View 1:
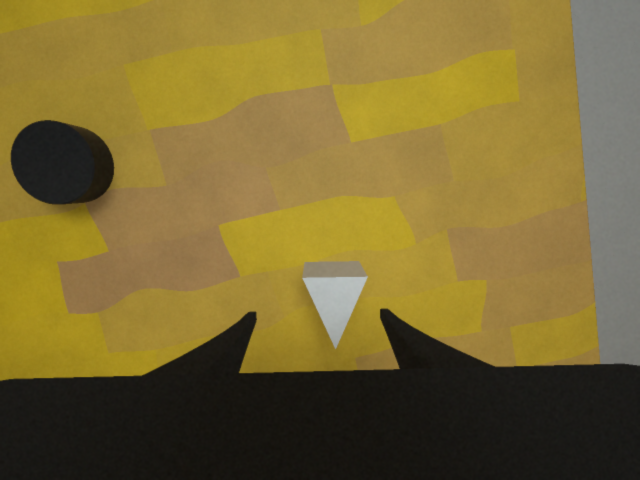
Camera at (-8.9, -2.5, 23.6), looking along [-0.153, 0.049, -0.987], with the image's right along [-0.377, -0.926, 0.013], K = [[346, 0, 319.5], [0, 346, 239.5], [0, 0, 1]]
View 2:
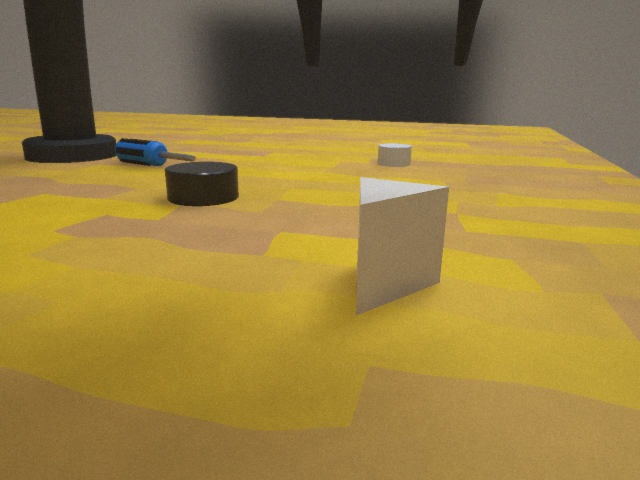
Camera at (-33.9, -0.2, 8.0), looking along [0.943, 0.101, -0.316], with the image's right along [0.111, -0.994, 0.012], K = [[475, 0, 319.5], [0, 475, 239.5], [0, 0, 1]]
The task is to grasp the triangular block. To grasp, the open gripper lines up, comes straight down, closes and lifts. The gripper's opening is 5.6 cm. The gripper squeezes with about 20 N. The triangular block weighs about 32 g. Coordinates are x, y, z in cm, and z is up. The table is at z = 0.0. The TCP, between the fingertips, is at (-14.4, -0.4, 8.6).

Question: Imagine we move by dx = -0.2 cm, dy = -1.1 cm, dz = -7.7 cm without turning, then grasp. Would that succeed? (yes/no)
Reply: yes

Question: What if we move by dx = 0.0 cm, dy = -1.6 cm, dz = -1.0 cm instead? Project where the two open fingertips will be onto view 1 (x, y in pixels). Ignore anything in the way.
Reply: (291, 295) and (407, 292)

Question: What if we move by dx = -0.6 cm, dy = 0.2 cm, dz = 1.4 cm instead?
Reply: (252, 344) and (386, 340)

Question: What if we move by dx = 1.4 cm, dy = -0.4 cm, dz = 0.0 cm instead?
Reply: (251, 284) and (376, 282)

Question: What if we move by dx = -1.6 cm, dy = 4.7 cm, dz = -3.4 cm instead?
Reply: (202, 348) and (301, 346)

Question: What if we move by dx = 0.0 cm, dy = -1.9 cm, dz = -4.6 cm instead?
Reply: (300, 274) and (396, 272)

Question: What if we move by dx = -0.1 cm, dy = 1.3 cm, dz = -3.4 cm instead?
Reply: (246, 301) and (347, 299)

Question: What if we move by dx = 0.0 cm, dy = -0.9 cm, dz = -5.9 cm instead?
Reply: (285, 275) and (375, 273)

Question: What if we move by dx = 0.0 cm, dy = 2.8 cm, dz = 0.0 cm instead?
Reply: (199, 338) and (322, 335)
